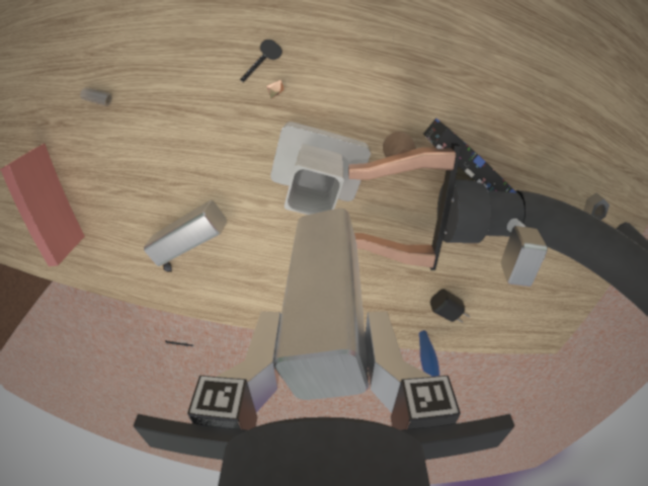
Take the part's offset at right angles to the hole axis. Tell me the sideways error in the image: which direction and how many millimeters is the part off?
Right, 12.0 mm

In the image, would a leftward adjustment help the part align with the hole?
Yes

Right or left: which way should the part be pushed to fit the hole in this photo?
It should be pushed to the left.

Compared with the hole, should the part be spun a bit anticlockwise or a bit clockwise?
clockwise

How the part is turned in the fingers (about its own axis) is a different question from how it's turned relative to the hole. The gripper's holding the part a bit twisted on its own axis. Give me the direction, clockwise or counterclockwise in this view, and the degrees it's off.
Counterclockwise, 15°

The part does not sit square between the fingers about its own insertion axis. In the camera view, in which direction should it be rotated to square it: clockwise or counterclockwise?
Clockwise

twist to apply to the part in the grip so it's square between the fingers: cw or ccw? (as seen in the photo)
cw

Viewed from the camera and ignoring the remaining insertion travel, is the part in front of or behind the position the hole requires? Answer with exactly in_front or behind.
in_front

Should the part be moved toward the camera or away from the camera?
away from the camera

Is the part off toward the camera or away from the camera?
toward the camera
